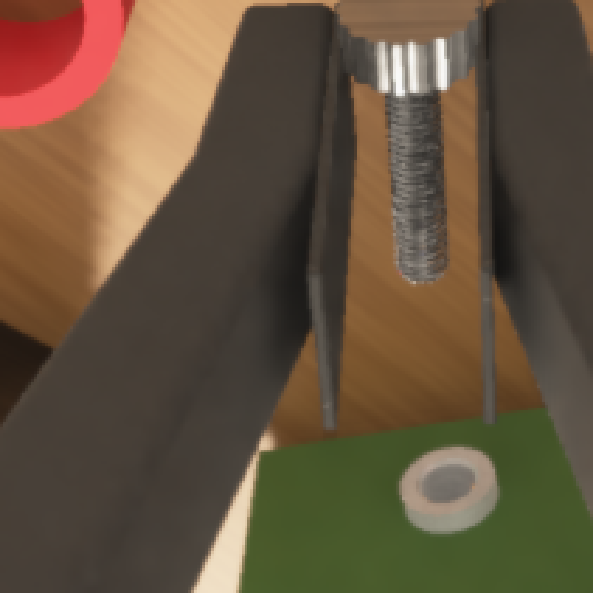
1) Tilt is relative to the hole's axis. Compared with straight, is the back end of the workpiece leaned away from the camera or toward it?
Toward the camera
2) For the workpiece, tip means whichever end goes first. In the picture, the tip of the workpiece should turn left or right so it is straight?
right
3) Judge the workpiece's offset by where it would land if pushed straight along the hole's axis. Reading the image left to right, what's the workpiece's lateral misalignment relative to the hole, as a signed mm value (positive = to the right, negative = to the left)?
+3.0 mm
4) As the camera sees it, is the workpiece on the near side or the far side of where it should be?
the near side
